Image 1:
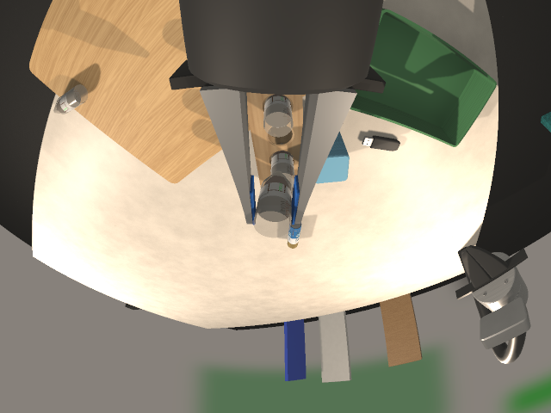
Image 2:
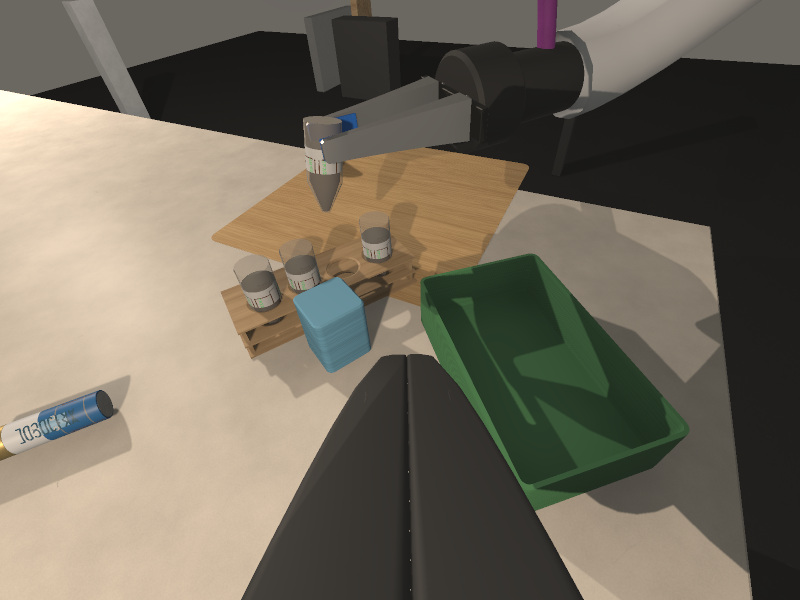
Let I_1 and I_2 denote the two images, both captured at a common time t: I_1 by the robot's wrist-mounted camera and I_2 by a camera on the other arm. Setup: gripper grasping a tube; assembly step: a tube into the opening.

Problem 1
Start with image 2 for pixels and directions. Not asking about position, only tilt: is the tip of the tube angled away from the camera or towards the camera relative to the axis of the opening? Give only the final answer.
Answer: towards
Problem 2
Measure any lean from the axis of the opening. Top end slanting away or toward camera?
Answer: away
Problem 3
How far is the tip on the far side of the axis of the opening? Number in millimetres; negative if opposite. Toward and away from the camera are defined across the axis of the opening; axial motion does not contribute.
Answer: +1.4
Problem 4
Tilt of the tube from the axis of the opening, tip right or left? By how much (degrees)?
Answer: left, 9.2 degrees
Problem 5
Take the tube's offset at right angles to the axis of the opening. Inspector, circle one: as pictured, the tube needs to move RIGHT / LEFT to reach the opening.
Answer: Right
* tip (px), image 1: [278, 173]
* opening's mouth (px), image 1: [280, 135]
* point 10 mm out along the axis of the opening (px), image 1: [280, 140]
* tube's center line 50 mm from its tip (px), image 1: [273, 210]
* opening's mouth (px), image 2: [343, 267]
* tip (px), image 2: [326, 211]
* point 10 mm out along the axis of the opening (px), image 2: [341, 258]
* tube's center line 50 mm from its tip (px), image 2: [323, 143]
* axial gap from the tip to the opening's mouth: 56.2 mm
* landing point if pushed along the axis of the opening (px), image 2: [338, 267]
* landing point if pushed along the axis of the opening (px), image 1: [277, 138]
